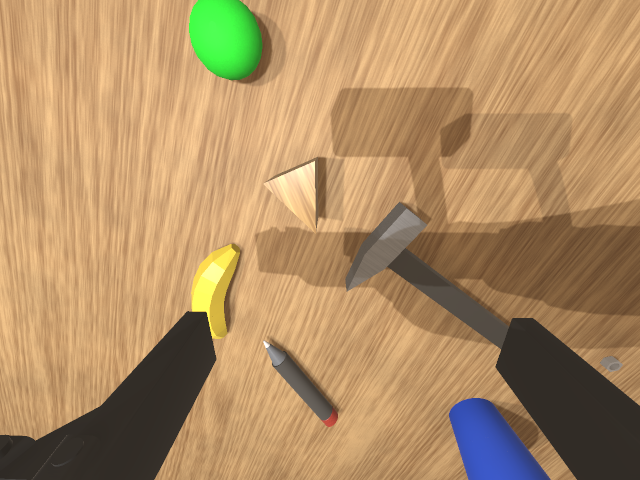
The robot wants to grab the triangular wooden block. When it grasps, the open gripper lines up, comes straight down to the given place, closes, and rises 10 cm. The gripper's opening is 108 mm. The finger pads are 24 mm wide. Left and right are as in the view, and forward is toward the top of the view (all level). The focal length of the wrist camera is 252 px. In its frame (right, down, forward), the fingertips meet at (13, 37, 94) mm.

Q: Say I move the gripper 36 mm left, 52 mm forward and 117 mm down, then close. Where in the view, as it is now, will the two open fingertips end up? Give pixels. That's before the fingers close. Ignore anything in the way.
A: (221, 165) and (368, 165)

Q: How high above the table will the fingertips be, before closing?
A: 10 mm

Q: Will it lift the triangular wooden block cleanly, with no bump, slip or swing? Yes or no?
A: Yes
